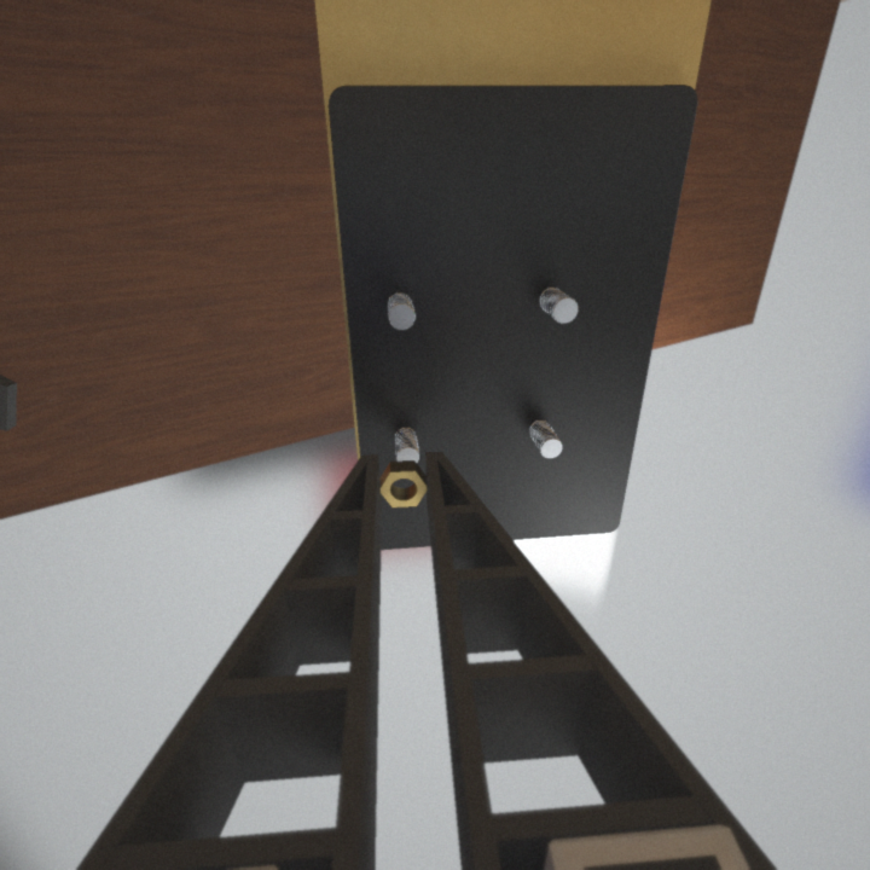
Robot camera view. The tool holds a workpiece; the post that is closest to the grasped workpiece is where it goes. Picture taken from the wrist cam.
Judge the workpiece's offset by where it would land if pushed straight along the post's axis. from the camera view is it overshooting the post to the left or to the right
to the left
